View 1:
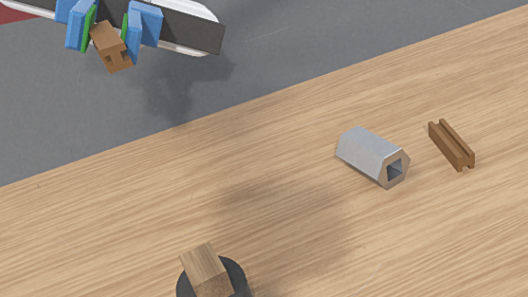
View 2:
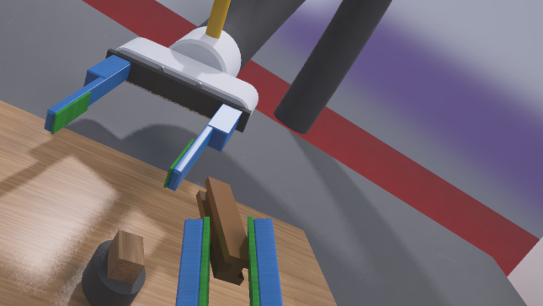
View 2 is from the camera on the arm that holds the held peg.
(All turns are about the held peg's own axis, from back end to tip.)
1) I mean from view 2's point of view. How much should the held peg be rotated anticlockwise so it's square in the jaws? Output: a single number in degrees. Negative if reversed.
+32
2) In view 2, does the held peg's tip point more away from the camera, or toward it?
Away
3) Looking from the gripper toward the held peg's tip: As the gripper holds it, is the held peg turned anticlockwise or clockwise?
Clockwise
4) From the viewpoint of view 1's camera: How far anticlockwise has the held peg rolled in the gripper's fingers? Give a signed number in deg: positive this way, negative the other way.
+32
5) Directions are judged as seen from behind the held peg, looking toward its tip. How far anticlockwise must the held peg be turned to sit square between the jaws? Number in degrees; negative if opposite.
+32
